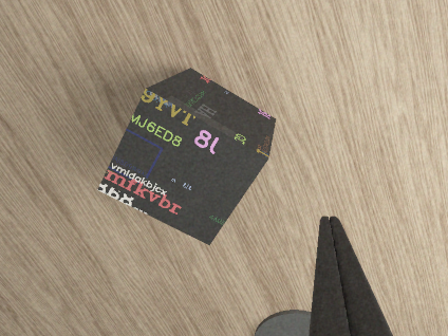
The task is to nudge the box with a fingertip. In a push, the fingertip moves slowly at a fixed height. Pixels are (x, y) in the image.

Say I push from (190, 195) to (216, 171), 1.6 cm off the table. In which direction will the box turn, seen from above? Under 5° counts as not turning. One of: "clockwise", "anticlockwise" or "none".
anticlockwise
